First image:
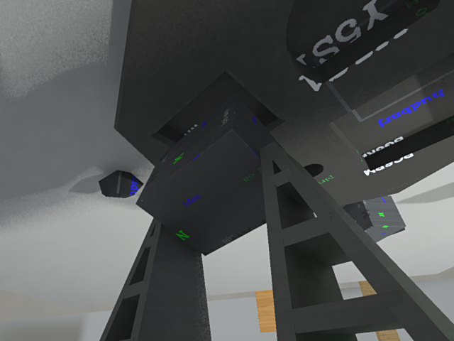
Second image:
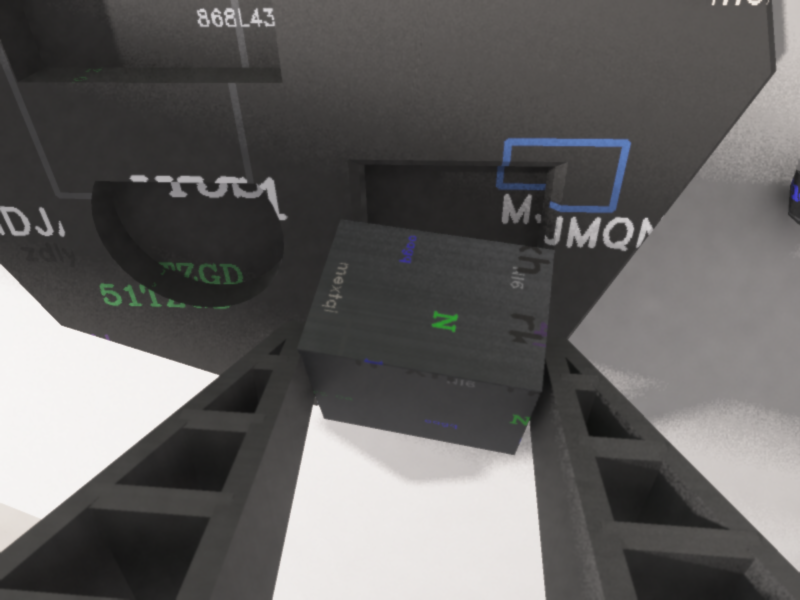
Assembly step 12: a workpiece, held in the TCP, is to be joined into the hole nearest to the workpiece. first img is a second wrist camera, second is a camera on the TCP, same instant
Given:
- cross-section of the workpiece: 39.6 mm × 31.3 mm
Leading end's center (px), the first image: x=223, y=156
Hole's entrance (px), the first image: x=217, y=128
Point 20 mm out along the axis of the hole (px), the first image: x=220, y=165
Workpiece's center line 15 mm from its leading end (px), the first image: x=219, y=178
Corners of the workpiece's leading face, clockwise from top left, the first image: x=159, y=157, x=235, y=92, x=289, y=155, x=213, y=203
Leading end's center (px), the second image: x=442, y=281
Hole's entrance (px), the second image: x=453, y=237
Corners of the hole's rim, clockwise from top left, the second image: x=357, y=168, x=556, y=170, x=537, y=298, x=366, y=293
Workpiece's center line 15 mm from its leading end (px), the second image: x=429, y=344
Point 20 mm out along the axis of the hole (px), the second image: x=453, y=290
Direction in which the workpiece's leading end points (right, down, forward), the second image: [0.20, -0.83, 0.52]
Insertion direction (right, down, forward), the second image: [0.07, -0.61, 0.79]
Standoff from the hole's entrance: 16.7 mm
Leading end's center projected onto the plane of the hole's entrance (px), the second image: x=443, y=238
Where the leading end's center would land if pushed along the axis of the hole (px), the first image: x=220, y=125
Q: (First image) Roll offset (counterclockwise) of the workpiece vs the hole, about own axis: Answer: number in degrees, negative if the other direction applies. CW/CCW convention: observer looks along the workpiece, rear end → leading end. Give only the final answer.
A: -2
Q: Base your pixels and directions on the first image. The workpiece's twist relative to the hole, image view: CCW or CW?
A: CW
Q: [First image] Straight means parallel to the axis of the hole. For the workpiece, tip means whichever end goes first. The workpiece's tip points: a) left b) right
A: b
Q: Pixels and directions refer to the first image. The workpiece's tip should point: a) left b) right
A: a
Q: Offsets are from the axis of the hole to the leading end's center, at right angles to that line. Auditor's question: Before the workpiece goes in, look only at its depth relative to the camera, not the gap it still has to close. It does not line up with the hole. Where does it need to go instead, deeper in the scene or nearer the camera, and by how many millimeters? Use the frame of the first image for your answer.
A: Deeper in the scene, 1.7 mm
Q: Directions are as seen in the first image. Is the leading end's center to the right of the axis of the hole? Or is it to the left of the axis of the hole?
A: Right
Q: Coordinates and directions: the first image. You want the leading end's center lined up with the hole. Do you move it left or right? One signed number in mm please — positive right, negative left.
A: -1.5
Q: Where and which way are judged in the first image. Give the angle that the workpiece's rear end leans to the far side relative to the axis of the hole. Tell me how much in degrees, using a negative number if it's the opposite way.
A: -21
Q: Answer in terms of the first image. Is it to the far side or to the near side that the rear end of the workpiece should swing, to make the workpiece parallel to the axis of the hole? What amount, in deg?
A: 21° to the far side
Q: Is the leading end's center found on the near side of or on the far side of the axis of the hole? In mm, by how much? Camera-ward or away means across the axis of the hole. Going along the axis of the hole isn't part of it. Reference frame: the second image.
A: 0.2 mm to the far side
